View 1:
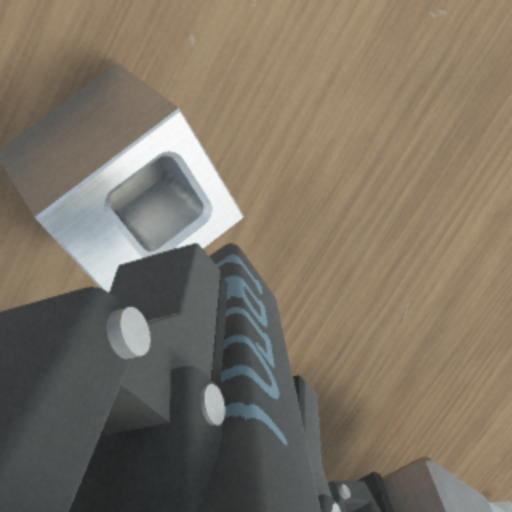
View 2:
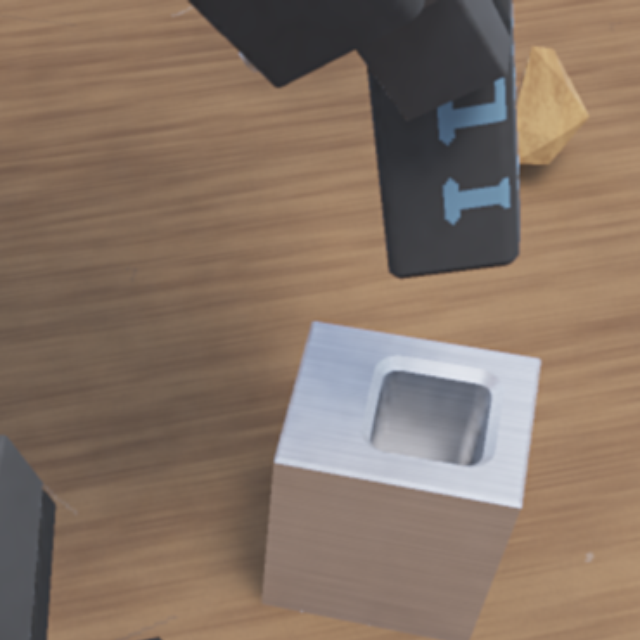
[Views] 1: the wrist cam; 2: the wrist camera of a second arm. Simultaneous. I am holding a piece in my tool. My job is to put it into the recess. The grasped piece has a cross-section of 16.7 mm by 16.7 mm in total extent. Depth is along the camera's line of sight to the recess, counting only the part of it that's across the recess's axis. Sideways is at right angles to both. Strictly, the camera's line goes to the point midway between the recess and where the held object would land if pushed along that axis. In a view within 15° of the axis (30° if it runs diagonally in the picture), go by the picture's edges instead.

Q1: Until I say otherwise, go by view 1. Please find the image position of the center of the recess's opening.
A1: (161, 208)
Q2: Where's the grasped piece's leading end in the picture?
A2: (223, 293)
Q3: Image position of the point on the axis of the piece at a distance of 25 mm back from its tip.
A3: (225, 351)
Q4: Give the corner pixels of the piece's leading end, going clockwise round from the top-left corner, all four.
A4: (170, 284), (232, 243), (274, 302), (214, 340)
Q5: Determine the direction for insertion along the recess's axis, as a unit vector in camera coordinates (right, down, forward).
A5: [-0.51, -0.56, 0.65]
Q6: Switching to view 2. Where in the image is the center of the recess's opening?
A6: (433, 409)
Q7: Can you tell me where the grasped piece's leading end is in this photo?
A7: (455, 252)
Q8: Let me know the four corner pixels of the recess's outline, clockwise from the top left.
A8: (386, 360), (496, 378), (483, 462), (368, 441)
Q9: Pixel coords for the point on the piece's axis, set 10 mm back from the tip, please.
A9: (450, 176)
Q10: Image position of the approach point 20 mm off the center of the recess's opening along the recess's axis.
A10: (457, 315)
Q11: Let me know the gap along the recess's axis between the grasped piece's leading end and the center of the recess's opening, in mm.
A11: 34
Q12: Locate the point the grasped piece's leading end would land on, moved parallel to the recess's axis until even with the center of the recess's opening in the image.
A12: (415, 423)
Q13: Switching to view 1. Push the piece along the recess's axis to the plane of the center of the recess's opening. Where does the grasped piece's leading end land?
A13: (161, 225)
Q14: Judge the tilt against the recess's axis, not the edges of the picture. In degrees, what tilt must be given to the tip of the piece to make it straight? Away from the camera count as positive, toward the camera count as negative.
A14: -21°
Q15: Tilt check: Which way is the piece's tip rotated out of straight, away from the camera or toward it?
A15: The tip is rotated 21° away from the camera.
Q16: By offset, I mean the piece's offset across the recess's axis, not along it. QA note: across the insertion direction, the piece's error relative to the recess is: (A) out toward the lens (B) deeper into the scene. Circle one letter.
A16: B
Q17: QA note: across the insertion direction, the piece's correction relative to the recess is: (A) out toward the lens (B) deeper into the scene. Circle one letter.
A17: A
